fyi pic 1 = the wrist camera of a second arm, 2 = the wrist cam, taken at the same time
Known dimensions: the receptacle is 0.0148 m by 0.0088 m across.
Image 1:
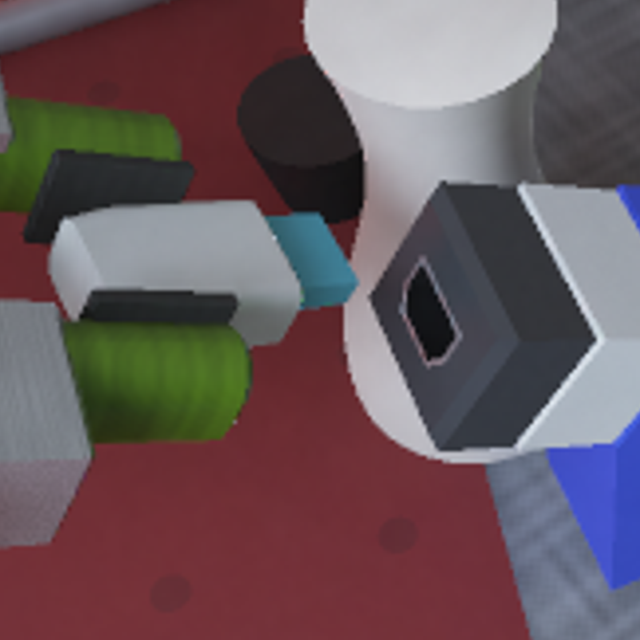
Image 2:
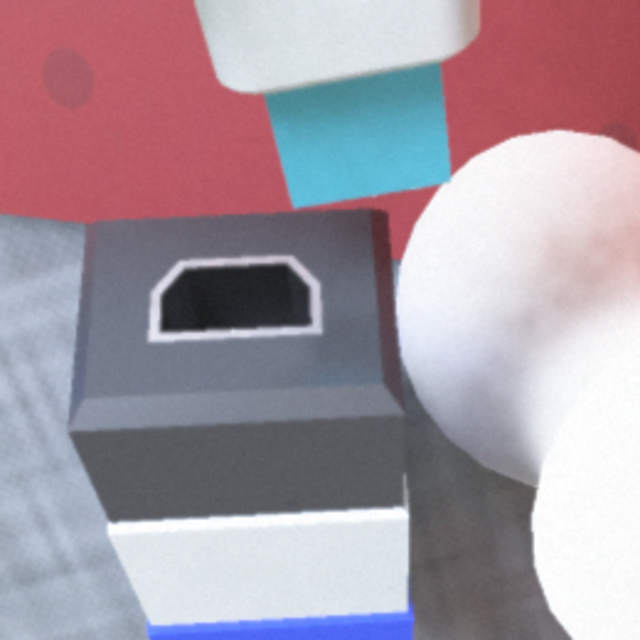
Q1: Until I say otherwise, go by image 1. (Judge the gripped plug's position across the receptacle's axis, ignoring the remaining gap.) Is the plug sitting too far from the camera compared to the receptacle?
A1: Yes
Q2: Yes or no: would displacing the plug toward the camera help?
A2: Yes
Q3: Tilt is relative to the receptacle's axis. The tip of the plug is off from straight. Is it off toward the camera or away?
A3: away
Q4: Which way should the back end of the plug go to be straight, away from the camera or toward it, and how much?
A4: Away from the camera, 4.8 degrees.
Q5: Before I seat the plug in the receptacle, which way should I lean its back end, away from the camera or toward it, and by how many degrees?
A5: Away from the camera, by 4.8 degrees.
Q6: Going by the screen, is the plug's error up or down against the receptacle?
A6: The error is up on the screen.
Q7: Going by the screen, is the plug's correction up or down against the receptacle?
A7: The correction is down on the screen.
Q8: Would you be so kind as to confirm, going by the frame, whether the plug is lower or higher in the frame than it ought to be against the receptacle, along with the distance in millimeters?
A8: Higher, 8.0 mm
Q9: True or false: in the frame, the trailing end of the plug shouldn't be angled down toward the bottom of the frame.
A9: True
